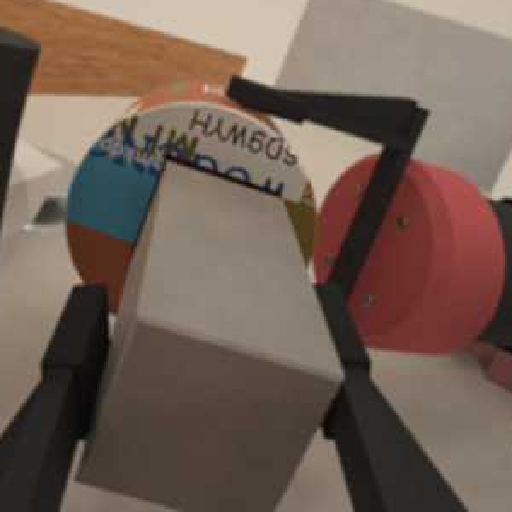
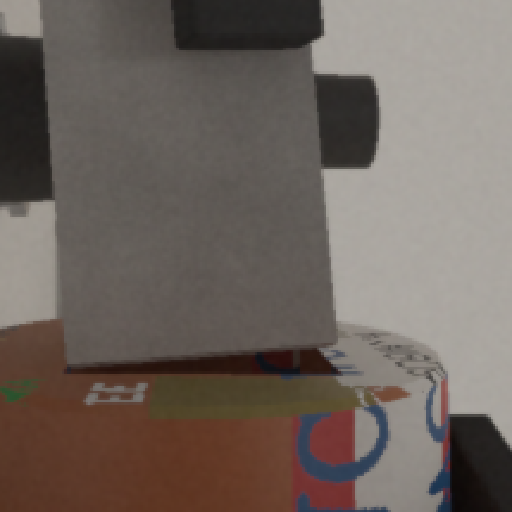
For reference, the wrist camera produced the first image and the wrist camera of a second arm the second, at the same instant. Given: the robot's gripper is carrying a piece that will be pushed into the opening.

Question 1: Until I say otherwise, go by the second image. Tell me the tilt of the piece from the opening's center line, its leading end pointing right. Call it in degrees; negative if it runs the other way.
5

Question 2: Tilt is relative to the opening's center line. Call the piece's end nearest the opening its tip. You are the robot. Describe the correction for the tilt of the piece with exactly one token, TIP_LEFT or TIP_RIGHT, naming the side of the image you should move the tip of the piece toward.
TIP_LEFT

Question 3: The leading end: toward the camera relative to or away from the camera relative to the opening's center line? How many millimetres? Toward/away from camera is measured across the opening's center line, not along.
toward, 0.3 mm

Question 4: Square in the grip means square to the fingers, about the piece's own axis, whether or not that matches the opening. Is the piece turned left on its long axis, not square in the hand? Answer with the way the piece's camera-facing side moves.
yes

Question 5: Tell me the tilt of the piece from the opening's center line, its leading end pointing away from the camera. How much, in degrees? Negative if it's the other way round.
2

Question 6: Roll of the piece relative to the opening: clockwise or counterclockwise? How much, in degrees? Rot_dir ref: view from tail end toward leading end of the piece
0°
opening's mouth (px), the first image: (203, 228)
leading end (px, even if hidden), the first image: (204, 231)
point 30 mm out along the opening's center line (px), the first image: (202, 274)
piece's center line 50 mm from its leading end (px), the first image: (204, 346)
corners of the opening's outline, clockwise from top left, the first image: (166, 152), (281, 193), (239, 299), (127, 262)
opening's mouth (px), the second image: (200, 347)
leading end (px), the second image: (201, 330)
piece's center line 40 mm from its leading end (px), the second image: (181, 88)
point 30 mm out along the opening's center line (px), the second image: (201, 165)
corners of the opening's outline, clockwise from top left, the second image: (99, 328), (300, 329), (343, 375), (60, 373)
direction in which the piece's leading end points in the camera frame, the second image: [0.08, 1.00, -0.04]
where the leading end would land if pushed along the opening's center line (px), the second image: (201, 348)
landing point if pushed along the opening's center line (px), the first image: (204, 228)
